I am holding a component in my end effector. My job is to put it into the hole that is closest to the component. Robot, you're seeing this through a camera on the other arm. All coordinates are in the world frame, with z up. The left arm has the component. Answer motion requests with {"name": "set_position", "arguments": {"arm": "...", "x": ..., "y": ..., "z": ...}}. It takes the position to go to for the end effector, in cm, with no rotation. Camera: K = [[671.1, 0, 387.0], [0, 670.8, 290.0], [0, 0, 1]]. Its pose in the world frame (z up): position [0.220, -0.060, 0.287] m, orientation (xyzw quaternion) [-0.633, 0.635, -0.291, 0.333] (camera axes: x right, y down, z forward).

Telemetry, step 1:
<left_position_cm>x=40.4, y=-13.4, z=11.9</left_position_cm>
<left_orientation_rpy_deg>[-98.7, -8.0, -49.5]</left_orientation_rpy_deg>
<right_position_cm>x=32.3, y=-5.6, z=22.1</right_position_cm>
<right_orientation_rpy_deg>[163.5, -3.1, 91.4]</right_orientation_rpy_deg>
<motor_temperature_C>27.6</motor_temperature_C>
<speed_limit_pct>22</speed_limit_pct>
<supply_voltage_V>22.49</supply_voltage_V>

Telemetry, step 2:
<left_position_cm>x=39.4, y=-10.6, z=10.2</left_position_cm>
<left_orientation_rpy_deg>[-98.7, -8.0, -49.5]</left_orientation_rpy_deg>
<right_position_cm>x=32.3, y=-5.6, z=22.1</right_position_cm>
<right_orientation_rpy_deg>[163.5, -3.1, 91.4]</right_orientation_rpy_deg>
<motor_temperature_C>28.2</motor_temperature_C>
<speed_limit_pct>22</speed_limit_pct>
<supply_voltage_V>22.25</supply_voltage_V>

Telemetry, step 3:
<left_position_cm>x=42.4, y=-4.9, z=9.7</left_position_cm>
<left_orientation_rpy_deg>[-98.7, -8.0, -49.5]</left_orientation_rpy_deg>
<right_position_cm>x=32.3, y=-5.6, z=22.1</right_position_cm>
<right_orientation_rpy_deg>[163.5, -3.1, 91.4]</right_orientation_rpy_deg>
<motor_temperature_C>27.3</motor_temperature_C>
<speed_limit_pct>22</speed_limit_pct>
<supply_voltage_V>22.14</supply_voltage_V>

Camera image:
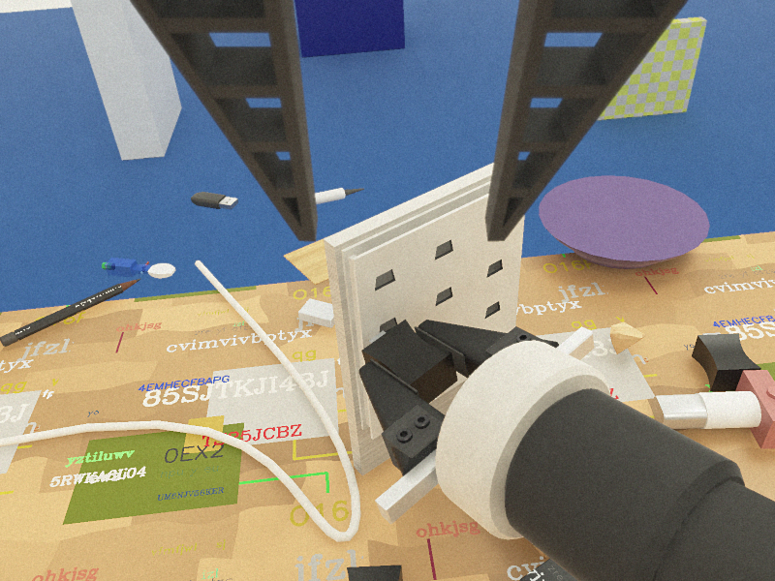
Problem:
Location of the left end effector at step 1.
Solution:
x=40.4, y=-13.4, z=11.9

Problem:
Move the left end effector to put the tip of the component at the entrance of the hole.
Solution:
{"name": "set_position", "arguments": {"arm": "left", "x": 42.9, "y": -5.4, "z": 10.0}}
